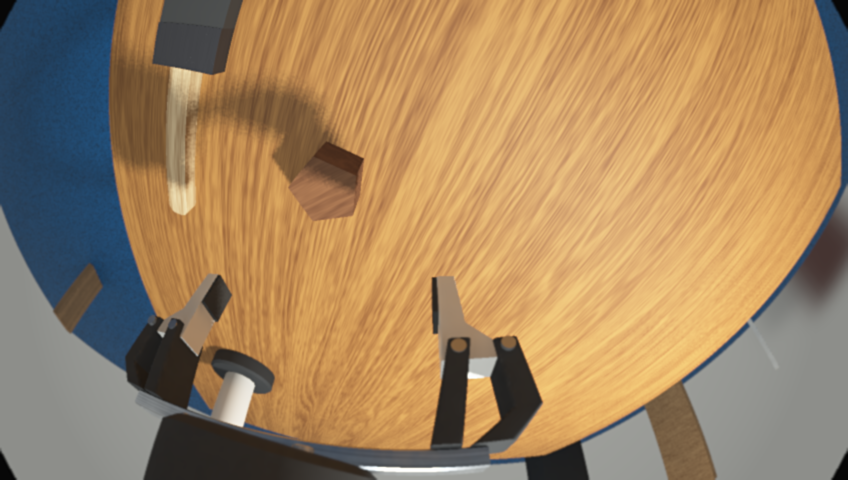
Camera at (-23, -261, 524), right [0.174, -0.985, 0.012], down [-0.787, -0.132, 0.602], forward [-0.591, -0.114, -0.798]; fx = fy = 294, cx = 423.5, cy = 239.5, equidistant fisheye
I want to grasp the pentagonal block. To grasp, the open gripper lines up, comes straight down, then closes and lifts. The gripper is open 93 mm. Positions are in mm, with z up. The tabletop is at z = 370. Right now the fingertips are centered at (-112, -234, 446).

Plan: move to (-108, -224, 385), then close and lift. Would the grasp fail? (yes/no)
no

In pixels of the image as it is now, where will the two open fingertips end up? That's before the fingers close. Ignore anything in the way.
(258, 204) and (411, 197)

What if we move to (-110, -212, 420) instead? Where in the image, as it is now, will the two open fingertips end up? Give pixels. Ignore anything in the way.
(215, 239) and (383, 235)

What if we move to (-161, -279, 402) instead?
(338, 300) and (483, 298)

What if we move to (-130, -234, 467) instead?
(220, 344) and (424, 360)

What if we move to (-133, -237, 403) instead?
(271, 259) and (426, 258)
